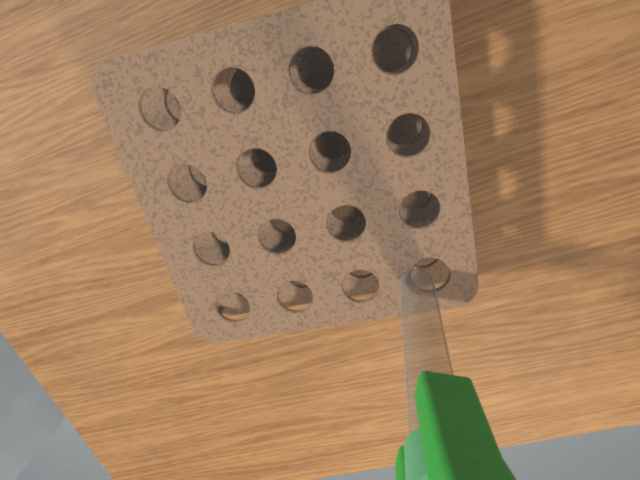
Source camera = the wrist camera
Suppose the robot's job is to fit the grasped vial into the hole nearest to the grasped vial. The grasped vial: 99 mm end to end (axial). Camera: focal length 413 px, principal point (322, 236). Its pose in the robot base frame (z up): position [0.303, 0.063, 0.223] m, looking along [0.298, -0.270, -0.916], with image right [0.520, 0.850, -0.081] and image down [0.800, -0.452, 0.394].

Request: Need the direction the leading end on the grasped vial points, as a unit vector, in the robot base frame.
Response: [0.01, 0.06, -1.00]
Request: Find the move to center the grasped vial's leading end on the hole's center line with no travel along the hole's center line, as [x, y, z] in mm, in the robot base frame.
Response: [1.2, 6.7, 0.0]
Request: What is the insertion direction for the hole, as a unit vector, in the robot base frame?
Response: [0.00, 0.00, -1.00]
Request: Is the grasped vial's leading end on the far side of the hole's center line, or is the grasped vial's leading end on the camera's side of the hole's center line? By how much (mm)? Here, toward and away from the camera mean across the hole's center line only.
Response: Far side, 0.3 mm
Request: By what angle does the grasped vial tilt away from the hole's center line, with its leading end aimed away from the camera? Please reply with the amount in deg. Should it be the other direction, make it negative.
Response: -0.1
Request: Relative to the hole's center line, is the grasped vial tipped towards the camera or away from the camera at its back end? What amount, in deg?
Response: Away, 0.1°
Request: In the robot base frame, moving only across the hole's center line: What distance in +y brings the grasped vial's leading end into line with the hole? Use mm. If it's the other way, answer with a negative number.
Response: 6.7
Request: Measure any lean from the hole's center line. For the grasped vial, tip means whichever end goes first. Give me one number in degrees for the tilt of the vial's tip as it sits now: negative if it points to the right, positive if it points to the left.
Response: -3.3°
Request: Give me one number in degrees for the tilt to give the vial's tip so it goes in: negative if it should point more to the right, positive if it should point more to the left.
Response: +3.3°
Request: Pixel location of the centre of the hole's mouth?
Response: (430, 275)
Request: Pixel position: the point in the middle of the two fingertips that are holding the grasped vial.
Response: (430, 425)
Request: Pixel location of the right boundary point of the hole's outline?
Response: (449, 270)
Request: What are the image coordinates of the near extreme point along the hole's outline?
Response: (425, 259)
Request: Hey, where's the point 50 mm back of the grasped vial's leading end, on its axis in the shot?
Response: (426, 357)
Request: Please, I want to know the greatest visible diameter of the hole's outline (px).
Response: 38 px
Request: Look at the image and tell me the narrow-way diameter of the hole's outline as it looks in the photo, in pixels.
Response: 32 px
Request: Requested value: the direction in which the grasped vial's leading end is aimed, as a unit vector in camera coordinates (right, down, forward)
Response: [0.13, -0.41, 0.90]
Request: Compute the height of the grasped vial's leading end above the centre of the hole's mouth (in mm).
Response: 2.8 mm
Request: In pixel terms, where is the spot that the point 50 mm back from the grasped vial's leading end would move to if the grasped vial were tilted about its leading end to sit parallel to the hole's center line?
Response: (435, 355)
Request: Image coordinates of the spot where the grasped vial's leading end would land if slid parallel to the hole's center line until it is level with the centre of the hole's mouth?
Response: (415, 279)
